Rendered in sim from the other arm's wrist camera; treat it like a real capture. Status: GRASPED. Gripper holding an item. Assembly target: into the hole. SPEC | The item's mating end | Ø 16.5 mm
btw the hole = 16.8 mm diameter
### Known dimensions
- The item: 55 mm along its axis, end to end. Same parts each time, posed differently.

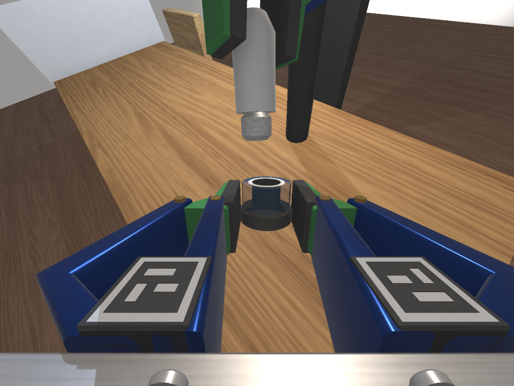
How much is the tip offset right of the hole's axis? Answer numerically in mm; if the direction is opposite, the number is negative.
-5.6
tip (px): (256, 140)
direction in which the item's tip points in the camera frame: [0.04, 0.94, 0.33]

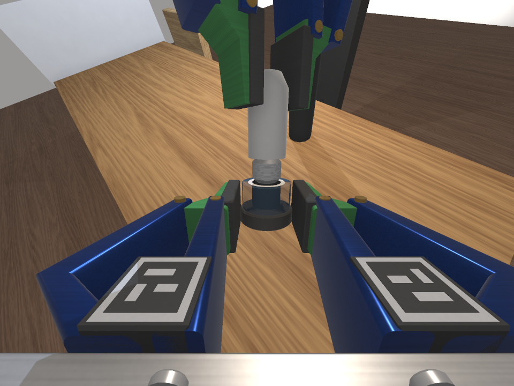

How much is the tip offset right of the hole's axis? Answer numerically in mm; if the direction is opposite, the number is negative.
0.0
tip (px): (266, 181)
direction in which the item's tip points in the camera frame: [0.00, 0.95, 0.31]
